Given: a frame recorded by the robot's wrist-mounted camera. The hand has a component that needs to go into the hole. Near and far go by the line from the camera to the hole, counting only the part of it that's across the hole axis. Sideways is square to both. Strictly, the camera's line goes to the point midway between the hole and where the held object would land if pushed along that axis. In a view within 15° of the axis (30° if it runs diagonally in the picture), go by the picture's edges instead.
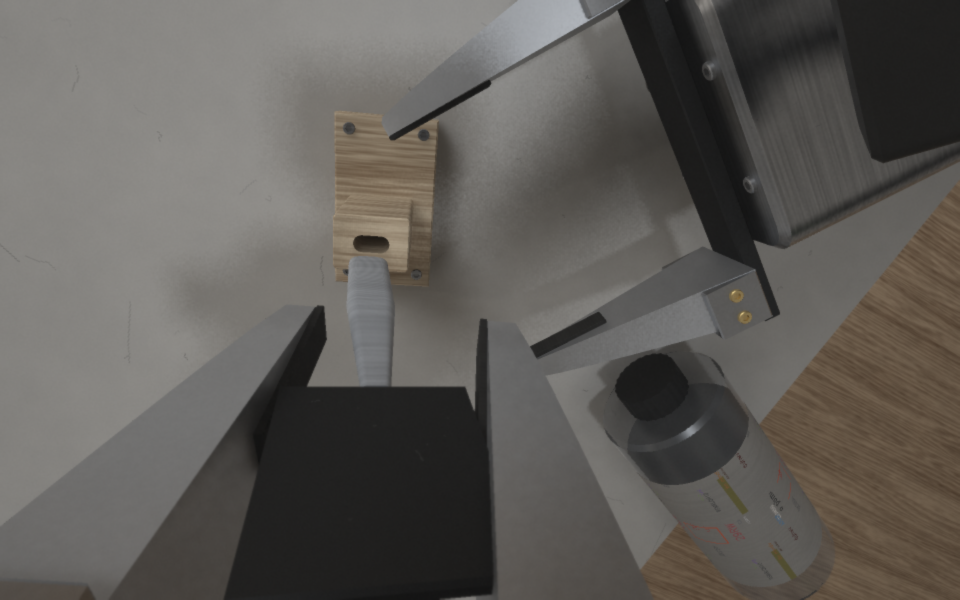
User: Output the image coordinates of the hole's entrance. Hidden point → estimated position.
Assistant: (371, 244)

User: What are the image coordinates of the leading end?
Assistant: (368, 261)

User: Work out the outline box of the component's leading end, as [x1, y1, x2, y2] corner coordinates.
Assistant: [356, 255, 379, 266]

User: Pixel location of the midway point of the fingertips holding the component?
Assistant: (402, 328)

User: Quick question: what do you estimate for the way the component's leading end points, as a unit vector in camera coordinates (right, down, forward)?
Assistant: [-0.21, -0.36, 0.91]

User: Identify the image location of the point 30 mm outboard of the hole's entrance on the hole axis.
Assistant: (360, 271)

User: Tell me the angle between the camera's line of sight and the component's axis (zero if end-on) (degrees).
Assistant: 16.7 degrees

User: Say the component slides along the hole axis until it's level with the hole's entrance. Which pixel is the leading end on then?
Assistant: (375, 241)

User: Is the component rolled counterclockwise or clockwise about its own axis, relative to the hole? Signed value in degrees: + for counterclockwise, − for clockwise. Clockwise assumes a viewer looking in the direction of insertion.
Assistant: -1.8

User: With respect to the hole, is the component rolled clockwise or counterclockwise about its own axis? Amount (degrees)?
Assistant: Clockwise, 1.8 degrees

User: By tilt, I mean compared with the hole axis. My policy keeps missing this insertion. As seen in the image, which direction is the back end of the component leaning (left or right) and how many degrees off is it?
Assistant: Right, 6.6 degrees

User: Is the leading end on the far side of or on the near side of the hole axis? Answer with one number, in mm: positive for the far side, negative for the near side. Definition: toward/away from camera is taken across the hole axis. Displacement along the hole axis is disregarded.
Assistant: -1.4

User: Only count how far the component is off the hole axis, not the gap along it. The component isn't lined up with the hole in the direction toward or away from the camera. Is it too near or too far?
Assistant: Too near

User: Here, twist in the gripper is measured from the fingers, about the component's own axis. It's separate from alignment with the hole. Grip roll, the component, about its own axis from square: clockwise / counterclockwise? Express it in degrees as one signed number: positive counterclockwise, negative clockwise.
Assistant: -1.8
